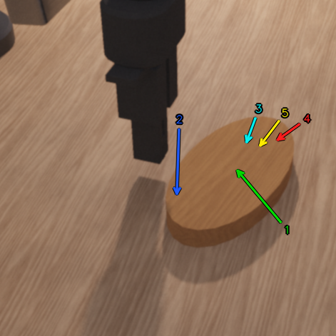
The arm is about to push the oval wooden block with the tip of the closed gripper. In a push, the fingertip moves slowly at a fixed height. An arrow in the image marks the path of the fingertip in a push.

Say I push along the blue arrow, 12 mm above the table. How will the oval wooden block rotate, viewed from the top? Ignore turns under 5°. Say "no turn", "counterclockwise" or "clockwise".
counterclockwise
